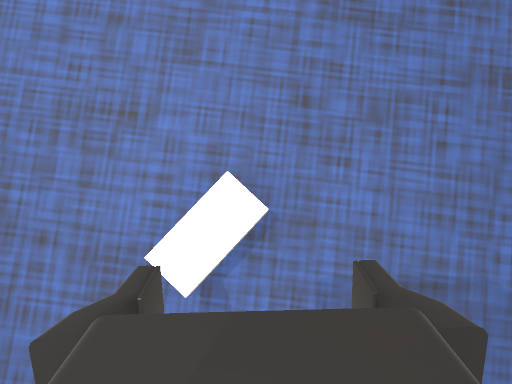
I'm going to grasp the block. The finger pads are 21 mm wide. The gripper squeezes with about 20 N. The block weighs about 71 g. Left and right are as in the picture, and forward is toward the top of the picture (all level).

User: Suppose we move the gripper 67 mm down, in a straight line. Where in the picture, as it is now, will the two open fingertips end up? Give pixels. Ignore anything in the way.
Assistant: (190, 272) and (323, 268)

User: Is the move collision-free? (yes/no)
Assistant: no

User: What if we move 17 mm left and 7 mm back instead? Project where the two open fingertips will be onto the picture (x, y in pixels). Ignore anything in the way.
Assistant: (121, 305) and (311, 300)

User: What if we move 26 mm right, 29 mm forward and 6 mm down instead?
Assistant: (226, 221) and (405, 216)

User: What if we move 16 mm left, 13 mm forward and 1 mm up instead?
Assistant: (126, 257) and (314, 252)

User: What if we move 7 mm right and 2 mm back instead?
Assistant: (178, 293) and (368, 288)

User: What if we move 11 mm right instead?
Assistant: (187, 288) and (377, 283)

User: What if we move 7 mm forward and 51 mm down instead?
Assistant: (185, 261) and (328, 258)

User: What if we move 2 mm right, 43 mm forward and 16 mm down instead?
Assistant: (178, 192) and (345, 187)
